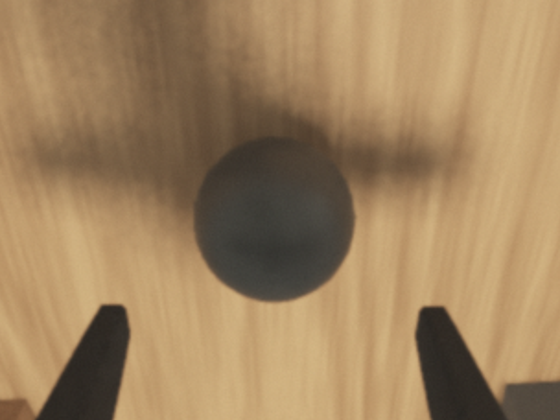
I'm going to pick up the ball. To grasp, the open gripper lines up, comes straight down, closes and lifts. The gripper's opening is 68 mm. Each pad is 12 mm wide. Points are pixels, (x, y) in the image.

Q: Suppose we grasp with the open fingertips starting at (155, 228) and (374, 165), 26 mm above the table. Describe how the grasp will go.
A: It's held firmly, and lifts cleanly.
